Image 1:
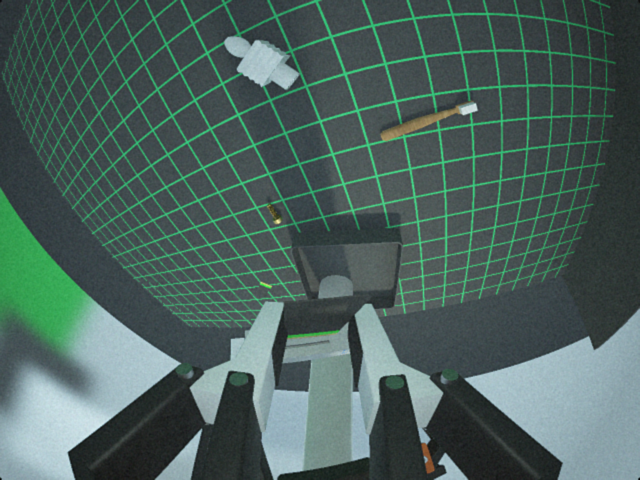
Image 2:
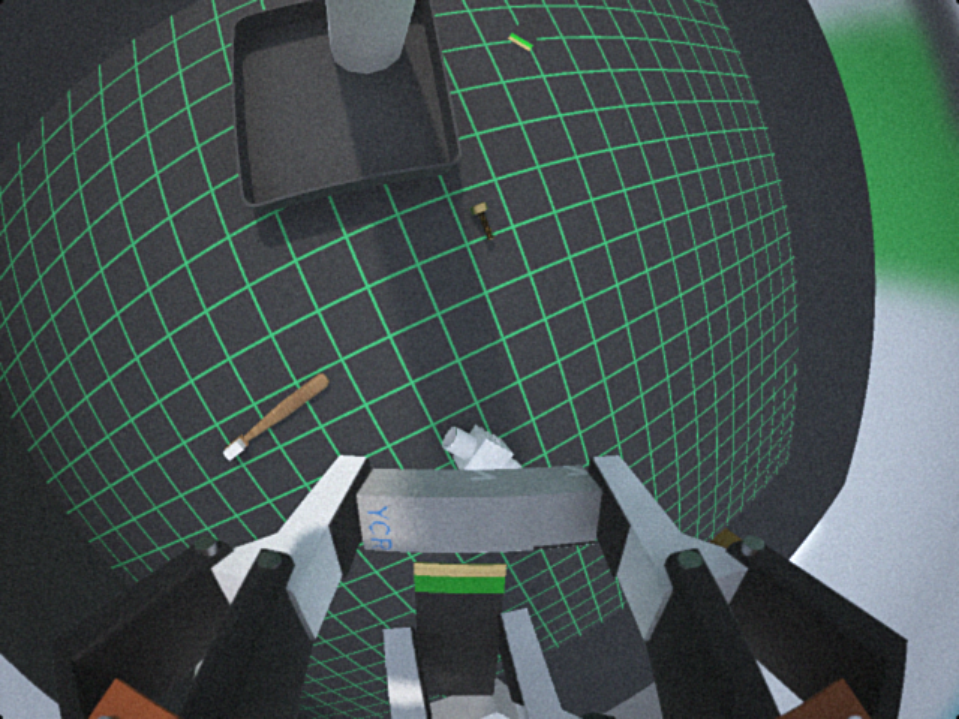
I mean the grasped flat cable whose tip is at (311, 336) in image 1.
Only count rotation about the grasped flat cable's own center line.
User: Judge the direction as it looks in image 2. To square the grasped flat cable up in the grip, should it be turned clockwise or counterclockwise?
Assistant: counterclockwise
